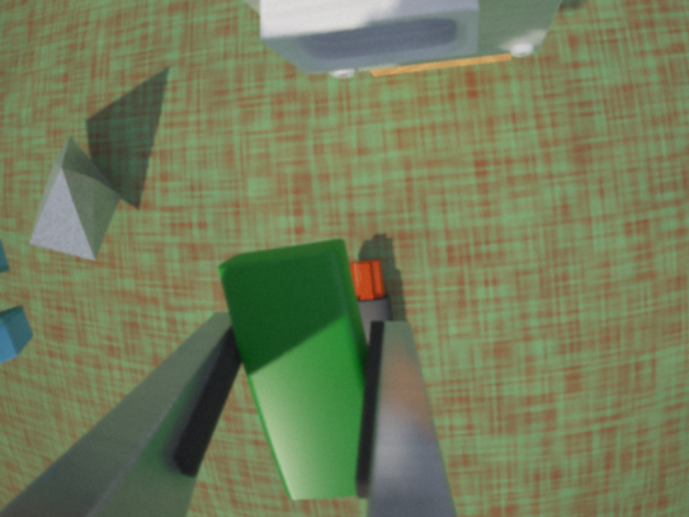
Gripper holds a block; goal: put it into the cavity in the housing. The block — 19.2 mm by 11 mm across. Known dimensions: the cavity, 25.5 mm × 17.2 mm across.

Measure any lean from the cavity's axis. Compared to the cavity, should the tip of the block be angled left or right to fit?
Right.
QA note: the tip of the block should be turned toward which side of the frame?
Right
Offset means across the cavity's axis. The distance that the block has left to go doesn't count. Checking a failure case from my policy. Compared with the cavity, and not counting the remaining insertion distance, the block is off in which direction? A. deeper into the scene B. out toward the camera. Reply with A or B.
A
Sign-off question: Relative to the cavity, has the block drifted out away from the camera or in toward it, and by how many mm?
Out away from the camera, 3.2 mm
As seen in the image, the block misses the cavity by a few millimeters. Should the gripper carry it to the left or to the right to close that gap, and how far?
To the right, 17.7 mm
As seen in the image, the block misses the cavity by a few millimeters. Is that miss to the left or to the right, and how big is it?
To the left, 17.7 mm
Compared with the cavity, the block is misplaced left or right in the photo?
Left
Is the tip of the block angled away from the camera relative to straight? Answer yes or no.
no
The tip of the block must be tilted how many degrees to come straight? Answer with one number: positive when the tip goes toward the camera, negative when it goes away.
-4°
